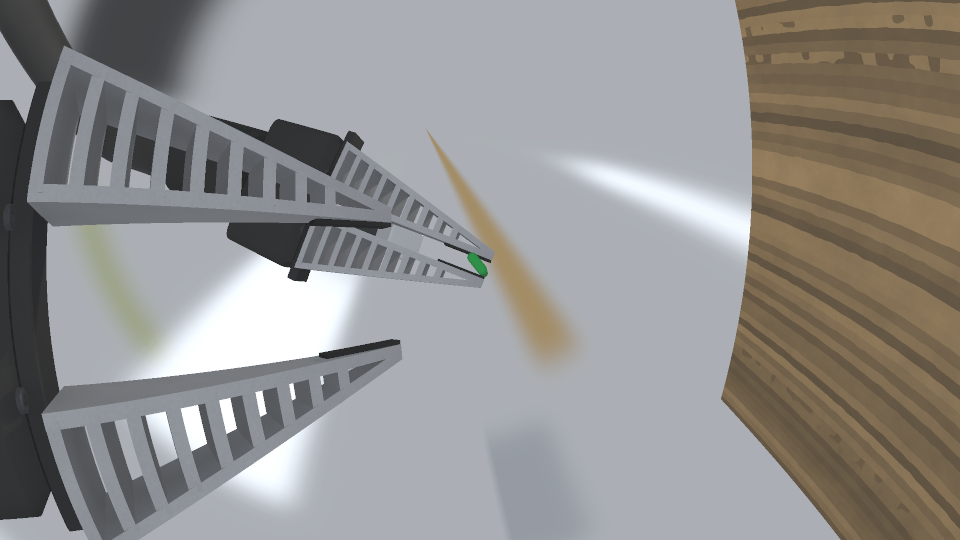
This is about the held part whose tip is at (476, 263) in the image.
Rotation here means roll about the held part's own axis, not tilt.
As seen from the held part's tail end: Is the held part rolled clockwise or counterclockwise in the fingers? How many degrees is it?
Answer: 30 deg counterclockwise

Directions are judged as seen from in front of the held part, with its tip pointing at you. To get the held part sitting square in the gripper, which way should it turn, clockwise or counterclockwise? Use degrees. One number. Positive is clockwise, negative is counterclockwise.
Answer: -30

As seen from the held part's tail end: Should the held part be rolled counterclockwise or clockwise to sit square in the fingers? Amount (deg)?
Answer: 30 deg clockwise

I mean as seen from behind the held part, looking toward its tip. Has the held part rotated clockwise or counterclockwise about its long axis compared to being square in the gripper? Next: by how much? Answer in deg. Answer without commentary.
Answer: 30 deg counterclockwise
